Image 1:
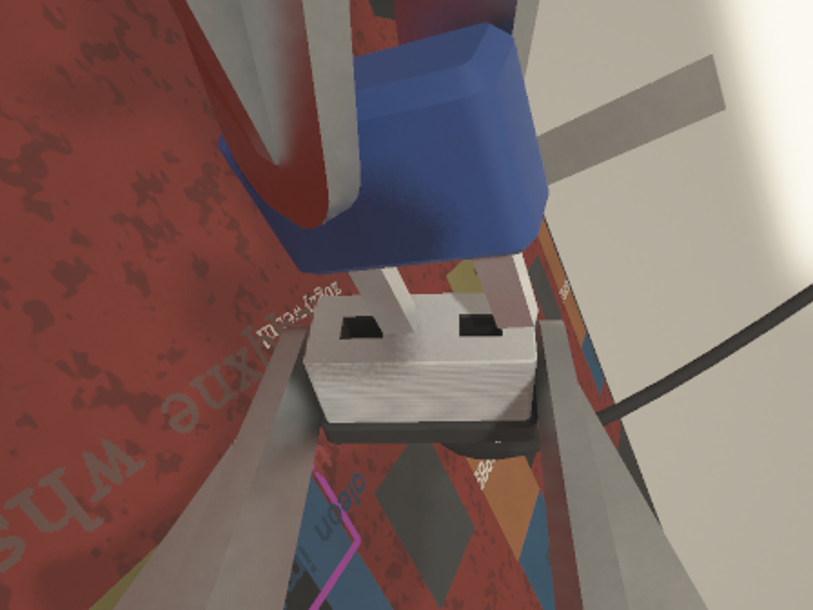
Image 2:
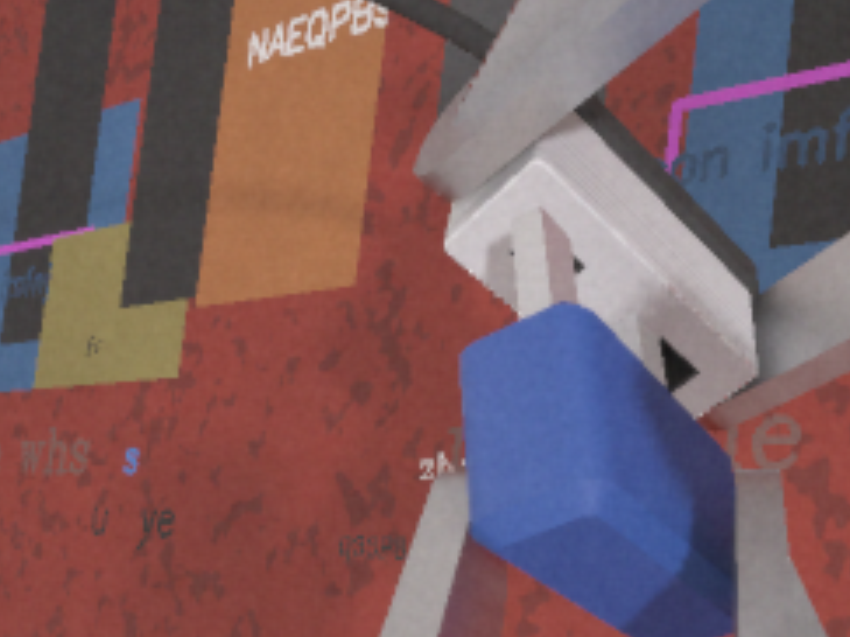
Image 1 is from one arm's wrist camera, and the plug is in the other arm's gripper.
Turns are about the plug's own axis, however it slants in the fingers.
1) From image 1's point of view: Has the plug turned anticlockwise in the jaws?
yes

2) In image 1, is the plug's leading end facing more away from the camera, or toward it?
away
